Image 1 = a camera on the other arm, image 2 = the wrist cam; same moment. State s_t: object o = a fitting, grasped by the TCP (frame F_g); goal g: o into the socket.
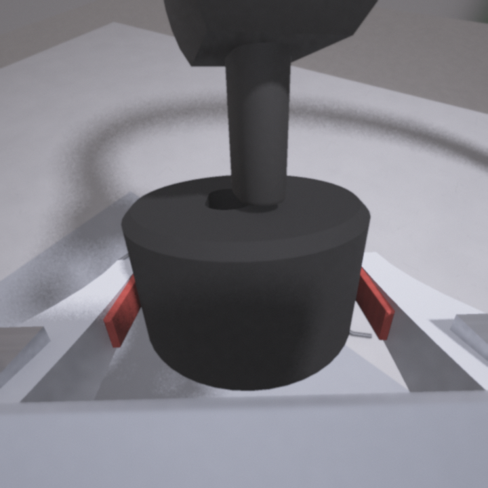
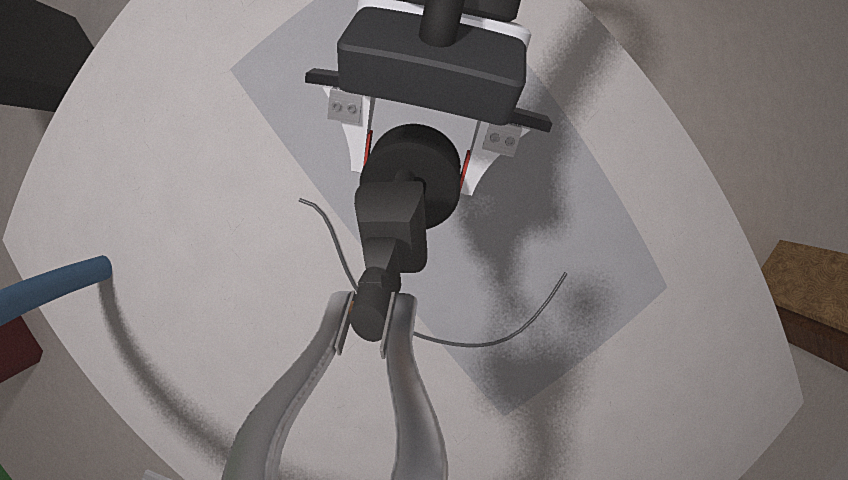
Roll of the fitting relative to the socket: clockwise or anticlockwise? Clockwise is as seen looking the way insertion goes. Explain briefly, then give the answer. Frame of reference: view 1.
Across its tip, its midline runs from [236, 196] to [276, 192]
Matched to the socket, that would run from [236, 195] to [277, 194]
So it's rolled about 14° anticlockwise
So: anticlockwise
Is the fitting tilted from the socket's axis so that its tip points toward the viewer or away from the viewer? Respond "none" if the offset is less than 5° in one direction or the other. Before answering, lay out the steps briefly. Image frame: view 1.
If it were straight, the fitting would be seen about 75° from end-on
It's seen about 75° from end-on
Its tail end leans 75 - 75 = 0°
So: none
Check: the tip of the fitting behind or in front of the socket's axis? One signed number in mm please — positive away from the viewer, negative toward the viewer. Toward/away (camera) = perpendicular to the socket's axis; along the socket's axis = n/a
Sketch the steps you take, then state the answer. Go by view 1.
View 1: tip at [257, 194], socket at [228, 197]
View 2: tip at [405, 182], socket at [415, 191]
Let g be the gap along the axis, d the offset away from view 1's camera, and s the offset to the right in view 1
s ≈ 6.1 mm
In view 1 it looks 0.3 mm out along the axis: 0.96 g + 0.27 d - 0.01 s = 0.3
In view 2 it looks -3.1 mm out along the axis: 0.51 g + 0.86 d + 0.02 s = -3.1
Solving: g = 1.7 mm, d = -4.8 mm
So: -4.8
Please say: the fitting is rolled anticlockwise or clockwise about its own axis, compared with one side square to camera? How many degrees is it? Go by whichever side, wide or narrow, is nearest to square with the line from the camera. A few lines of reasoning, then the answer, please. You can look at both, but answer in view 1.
Across its tip, its midline runs from [236, 196] to [276, 192]
Square to the camera, that would run from [236, 195] to [278, 194]
So it's rolled about 17° anticlockwise
So: 17° anticlockwise
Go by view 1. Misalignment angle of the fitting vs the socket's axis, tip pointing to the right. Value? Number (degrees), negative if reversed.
0
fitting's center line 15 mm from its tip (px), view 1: [256, 113]
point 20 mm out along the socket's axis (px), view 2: [411, 212]
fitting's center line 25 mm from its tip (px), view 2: [398, 208]
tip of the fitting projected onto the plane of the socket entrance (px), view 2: [405, 180]
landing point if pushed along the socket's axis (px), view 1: [257, 203]
